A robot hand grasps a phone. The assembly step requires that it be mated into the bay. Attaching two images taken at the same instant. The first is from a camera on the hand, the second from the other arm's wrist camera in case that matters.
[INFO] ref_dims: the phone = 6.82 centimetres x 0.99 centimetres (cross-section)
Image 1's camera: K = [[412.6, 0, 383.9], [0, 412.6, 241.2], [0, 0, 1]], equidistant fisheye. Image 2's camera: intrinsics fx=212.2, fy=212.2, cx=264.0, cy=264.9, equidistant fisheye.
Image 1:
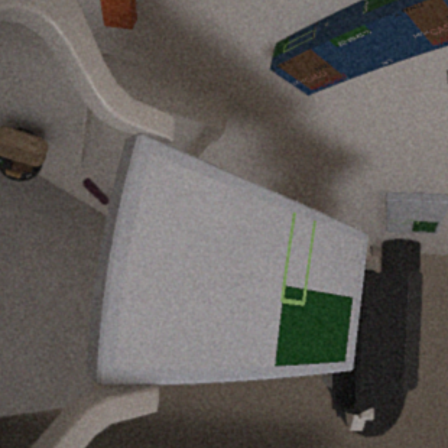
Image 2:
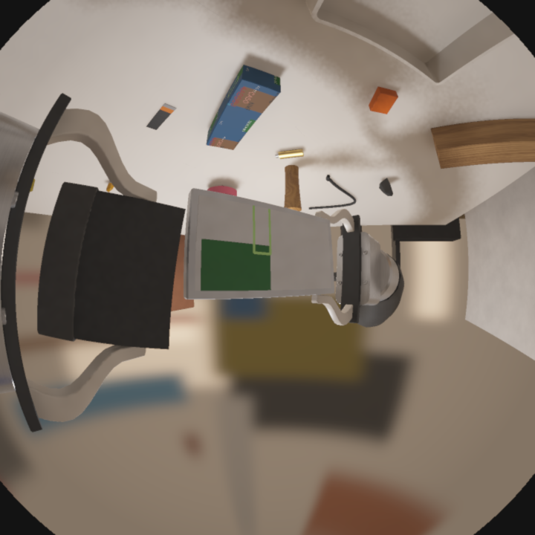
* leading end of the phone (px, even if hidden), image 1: [353, 300]
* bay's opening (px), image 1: [347, 343]
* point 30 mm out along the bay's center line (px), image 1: [311, 350]
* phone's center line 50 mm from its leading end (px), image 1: [286, 290]
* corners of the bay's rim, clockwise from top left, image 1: [340, 274], [360, 275], [354, 410], [335, 405]
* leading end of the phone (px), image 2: [185, 241]
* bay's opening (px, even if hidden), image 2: [172, 278]
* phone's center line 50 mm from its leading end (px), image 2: [257, 248]
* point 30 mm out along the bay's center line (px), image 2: [222, 284]
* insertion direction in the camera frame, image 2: [-0.84, -0.15, -0.53]
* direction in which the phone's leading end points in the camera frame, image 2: [-0.84, -0.05, -0.54]
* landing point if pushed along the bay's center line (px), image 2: [176, 239]
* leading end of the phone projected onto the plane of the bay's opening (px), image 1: [359, 300]

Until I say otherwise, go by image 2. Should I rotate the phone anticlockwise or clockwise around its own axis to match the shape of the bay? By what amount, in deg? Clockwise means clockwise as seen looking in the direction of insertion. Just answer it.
anticlockwise, 1°

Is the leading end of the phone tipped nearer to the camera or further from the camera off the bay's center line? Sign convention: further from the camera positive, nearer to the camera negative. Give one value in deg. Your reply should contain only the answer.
-1

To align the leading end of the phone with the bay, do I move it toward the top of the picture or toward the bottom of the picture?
down

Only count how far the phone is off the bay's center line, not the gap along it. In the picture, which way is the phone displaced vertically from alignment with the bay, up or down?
Up

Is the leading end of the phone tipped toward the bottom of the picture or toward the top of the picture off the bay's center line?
down

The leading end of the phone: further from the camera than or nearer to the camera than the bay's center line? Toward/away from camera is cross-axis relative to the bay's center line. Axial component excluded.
further
